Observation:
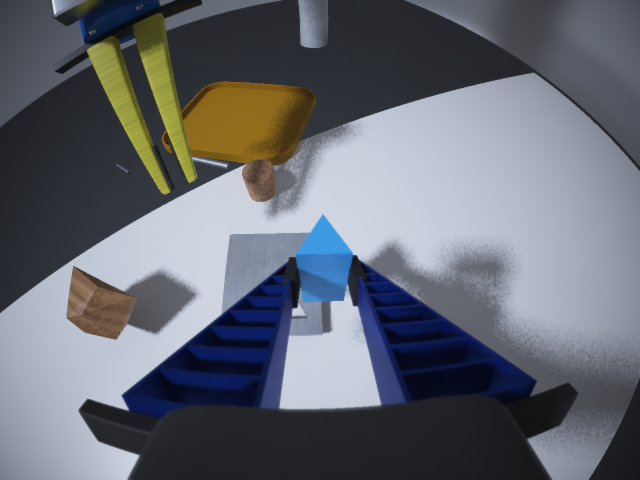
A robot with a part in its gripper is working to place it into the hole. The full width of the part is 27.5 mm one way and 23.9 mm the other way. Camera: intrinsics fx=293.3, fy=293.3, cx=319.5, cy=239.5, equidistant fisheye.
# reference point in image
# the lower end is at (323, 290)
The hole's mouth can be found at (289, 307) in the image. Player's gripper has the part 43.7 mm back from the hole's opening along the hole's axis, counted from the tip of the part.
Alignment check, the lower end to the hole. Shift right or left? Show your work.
Lower end at (323, 290), hole at (289, 307)
Gap along the axis ≈ 43.7 mm
Pushed straight in, it lands at (321, 308)
Its miss has a component of 31.0 px right
Scale that way ≈ 1.22 px/mm
Offset = 31.0 / 1.22 = 25.4 mm
So: Left

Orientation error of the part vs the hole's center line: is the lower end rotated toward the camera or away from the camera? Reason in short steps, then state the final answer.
If it were straight, the part would be seen about 20° from end-on
It's seen about 22° from end-on
Its back end leans 22 - 20 = 2° away from the camera, so its lower end points toward the camera
So: Toward
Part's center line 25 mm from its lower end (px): (323, 275)
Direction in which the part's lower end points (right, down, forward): [0.00, 0.53, 0.85]
